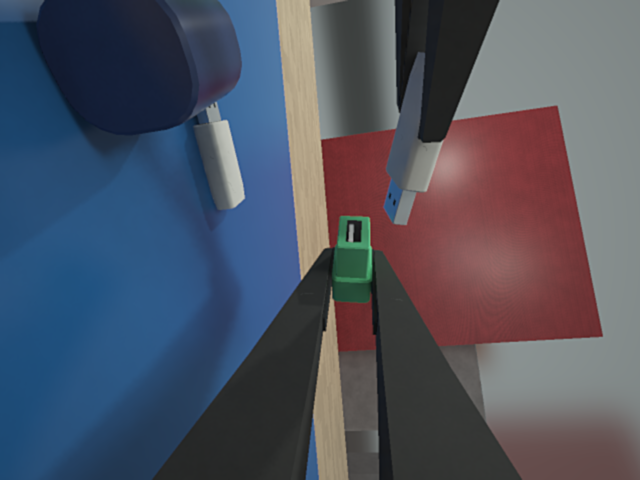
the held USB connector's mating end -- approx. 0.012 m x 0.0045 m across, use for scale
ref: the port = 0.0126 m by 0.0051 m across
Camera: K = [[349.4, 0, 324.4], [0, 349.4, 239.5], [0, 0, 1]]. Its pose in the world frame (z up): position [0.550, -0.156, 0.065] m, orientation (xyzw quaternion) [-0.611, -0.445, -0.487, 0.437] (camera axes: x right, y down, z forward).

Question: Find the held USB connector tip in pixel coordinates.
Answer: (394, 216)

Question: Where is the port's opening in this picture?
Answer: (354, 230)

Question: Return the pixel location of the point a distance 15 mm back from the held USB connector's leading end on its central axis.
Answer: (407, 171)

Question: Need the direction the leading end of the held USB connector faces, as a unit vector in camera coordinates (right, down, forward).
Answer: [-0.16, 0.86, 0.48]

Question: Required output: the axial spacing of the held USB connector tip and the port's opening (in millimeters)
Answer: 6

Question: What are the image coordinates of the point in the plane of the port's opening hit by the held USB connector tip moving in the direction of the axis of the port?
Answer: (392, 232)

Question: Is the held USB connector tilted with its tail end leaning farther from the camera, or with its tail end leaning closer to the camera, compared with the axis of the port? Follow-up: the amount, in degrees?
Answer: 10° farther

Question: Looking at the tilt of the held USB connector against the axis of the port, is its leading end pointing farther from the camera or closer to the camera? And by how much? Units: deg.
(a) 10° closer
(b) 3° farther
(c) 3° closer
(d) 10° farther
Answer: a

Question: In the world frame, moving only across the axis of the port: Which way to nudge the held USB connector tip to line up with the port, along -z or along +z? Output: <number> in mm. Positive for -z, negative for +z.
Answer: 12

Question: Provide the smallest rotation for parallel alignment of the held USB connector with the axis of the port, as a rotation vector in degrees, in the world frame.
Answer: [5, -8, 9]

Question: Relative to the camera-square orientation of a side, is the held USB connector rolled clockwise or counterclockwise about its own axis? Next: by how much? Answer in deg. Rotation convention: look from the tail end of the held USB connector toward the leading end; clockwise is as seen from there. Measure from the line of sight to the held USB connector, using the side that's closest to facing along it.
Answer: 22° counterclockwise

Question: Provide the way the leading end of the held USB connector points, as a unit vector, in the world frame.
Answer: [0.91, 0.26, -0.32]

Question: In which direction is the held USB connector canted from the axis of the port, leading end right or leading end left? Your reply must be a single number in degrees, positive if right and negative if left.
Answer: -9

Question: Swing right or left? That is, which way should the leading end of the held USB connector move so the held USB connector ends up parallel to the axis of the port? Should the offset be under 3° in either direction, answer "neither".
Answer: Right

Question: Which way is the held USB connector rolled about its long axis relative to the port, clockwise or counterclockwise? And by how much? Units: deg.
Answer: 10° counterclockwise

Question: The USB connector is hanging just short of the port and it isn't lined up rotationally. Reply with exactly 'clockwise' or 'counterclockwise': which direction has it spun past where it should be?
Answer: counterclockwise
